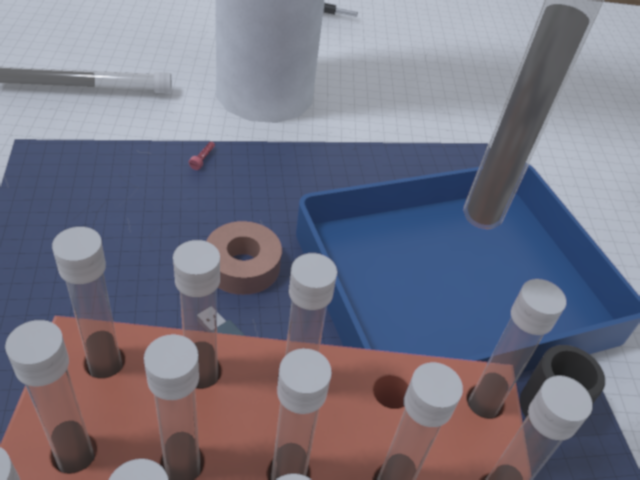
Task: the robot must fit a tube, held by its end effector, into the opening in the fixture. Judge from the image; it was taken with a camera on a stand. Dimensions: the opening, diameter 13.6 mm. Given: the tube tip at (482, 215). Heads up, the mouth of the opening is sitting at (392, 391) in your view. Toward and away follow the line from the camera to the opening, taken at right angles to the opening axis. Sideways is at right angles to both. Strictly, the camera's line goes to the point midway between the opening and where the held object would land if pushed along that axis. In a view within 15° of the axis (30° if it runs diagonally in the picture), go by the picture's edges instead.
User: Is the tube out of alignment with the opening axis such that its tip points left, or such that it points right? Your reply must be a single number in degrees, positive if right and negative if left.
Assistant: -1.1
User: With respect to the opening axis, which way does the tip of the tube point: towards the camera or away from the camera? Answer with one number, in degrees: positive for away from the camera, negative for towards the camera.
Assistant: 1.9
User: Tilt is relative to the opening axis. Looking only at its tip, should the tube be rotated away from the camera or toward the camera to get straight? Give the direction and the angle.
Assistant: Toward the camera, 1.9°
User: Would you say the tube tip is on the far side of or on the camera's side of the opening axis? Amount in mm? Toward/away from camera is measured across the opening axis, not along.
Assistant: 8.4 mm to the far side
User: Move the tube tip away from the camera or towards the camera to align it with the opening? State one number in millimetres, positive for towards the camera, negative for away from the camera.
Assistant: 8.4
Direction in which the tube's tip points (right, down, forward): [-0.12, 0.66, 0.75]
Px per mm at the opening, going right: 2.9
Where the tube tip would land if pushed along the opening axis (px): (418, 380)
